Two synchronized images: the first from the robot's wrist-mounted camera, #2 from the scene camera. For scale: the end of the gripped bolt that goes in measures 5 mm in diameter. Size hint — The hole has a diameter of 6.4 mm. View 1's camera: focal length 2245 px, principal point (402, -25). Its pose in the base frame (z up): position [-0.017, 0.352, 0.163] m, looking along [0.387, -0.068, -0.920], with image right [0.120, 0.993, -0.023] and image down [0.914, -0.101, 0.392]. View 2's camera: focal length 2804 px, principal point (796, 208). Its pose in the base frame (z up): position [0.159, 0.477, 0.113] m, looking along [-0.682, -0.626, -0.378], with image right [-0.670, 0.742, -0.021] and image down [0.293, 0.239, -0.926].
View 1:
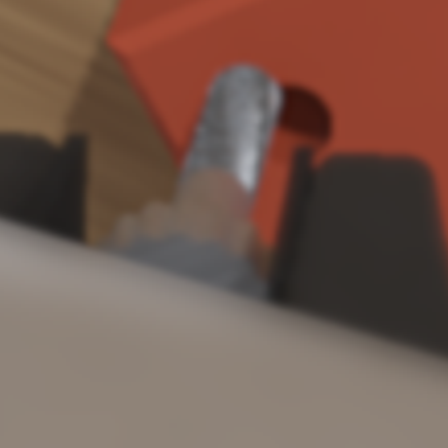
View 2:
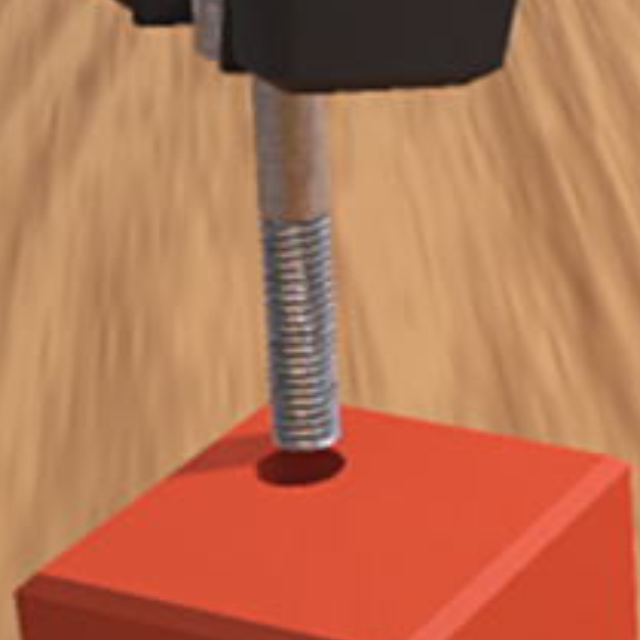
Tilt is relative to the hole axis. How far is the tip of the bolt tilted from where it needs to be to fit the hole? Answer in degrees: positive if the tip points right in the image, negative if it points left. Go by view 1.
+2°
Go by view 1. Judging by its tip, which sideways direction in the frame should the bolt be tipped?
Left
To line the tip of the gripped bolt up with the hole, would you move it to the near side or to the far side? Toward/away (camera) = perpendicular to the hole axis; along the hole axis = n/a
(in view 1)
far side
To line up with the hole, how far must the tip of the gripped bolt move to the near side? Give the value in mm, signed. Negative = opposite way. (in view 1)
-1.8
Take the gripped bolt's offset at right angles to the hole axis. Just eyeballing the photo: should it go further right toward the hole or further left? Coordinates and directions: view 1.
It should go further right.
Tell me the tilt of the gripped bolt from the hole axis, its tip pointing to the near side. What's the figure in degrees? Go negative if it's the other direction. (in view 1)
-3
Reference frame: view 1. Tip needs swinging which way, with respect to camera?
Toward the camera.
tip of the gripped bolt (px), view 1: (244, 95)
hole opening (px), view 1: (288, 124)
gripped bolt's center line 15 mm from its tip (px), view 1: (218, 187)
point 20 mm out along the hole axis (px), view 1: (265, 270)
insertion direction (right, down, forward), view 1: [0.02, -0.39, 0.92]
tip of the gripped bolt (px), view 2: (305, 438)
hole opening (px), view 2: (299, 466)
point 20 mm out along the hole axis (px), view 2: (273, 204)
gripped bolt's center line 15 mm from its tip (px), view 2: (295, 241)
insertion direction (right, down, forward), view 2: [0.02, 0.93, 0.38]
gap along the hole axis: 0.3 mm
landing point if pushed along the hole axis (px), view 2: (306, 441)
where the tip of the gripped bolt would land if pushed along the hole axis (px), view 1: (245, 93)
